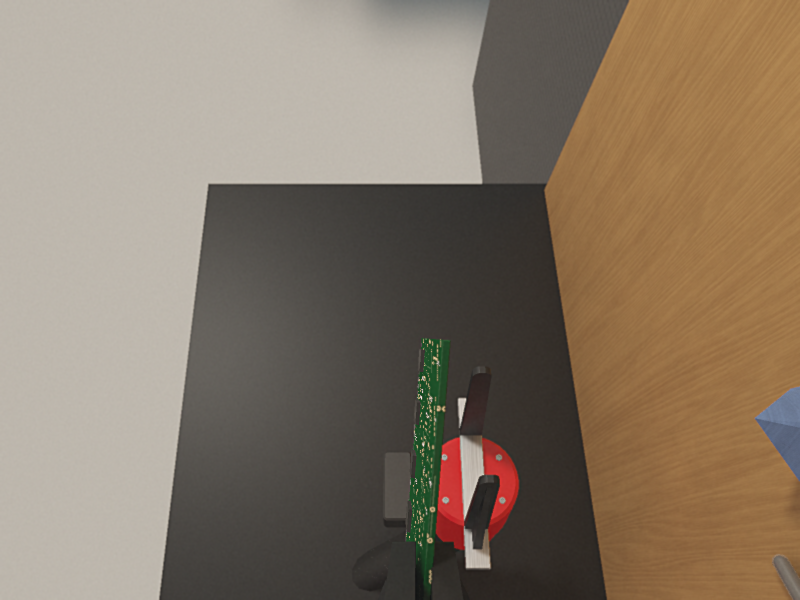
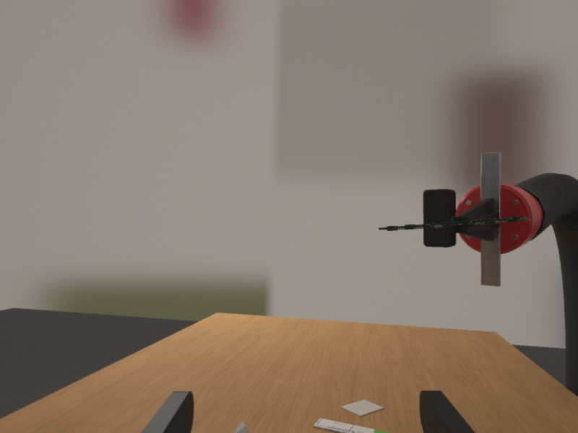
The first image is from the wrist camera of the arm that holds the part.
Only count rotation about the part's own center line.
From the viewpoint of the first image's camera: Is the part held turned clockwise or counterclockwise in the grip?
Clockwise
